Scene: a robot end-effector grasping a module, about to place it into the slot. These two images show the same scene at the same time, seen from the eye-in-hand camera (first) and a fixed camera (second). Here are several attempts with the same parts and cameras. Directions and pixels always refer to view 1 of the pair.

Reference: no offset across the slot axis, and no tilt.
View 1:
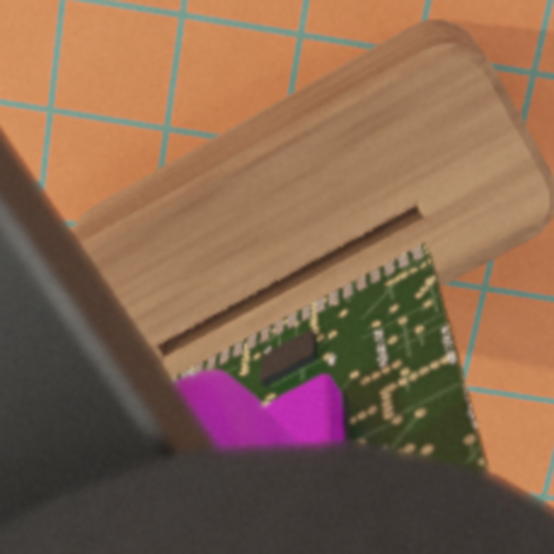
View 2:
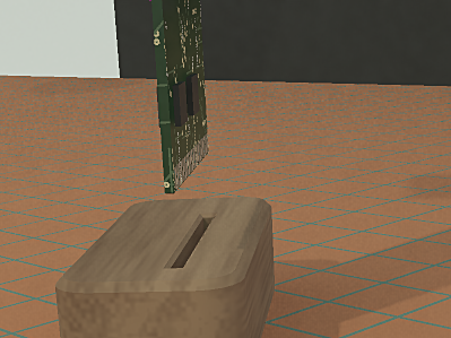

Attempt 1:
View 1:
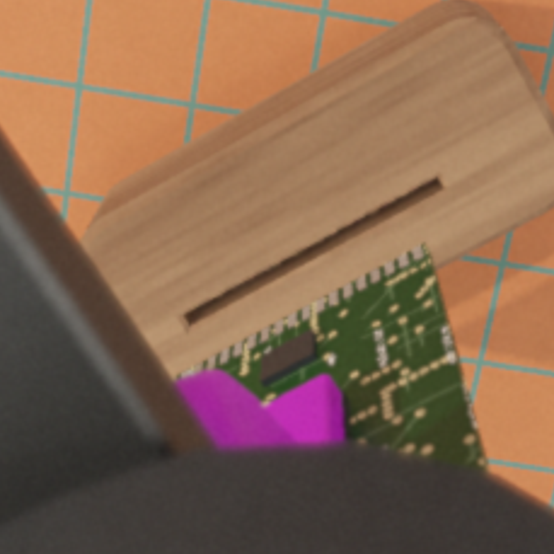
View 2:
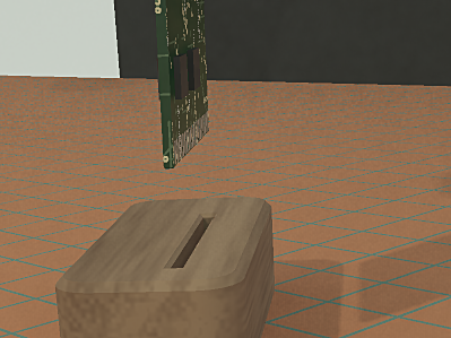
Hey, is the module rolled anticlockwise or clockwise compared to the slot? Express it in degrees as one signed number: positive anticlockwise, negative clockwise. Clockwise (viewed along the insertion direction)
0

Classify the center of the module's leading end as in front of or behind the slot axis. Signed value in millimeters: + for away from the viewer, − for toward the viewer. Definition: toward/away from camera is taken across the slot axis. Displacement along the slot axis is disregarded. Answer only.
3

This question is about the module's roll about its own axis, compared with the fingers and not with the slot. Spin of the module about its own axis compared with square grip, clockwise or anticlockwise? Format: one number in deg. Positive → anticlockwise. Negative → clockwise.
0

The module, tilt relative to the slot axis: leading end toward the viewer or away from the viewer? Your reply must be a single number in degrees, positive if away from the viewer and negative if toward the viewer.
-1

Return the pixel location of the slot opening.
(311, 254)

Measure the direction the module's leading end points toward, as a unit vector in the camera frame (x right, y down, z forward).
[0.00, -0.28, 0.96]

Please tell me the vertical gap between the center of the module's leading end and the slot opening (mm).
17
